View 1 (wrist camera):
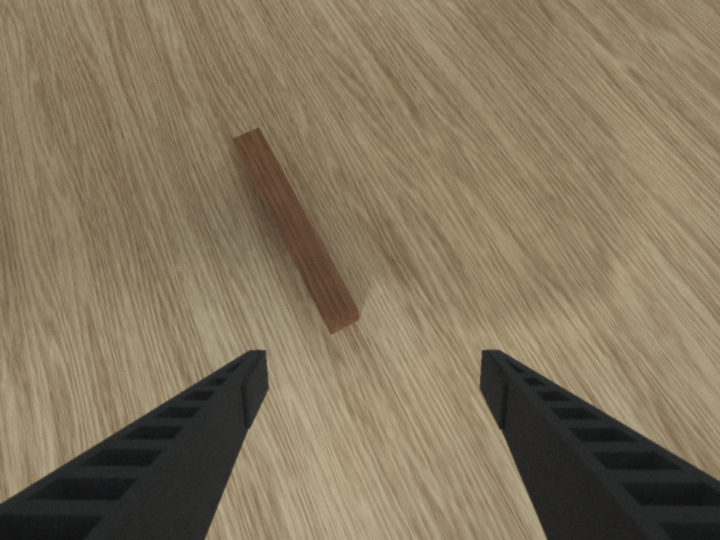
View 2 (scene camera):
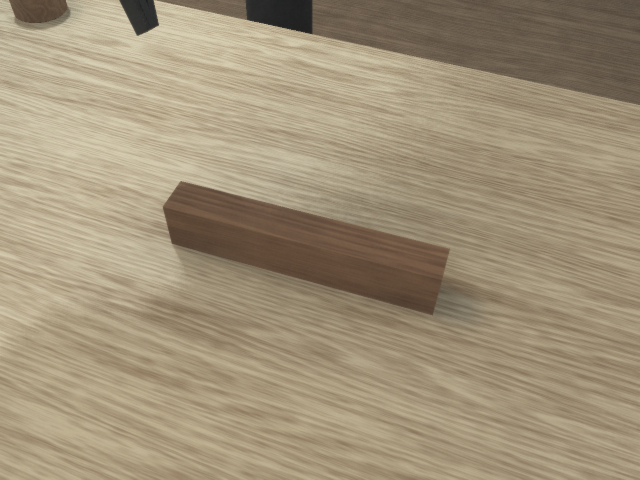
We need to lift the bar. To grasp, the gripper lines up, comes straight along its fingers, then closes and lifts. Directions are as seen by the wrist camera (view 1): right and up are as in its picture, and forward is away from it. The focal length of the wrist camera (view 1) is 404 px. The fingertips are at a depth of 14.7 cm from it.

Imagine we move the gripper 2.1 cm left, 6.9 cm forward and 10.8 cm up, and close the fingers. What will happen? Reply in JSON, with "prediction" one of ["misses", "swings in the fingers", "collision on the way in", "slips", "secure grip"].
{"prediction": "misses"}

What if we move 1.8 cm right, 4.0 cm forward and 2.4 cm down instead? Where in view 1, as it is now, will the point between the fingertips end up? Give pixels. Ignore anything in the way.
[409, 400]

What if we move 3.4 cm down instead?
[373, 462]

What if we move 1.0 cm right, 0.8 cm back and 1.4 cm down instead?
[404, 416]

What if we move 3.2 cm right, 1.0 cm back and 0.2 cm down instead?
[468, 382]

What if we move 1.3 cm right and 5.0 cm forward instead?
[395, 344]

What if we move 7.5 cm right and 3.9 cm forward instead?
[532, 348]
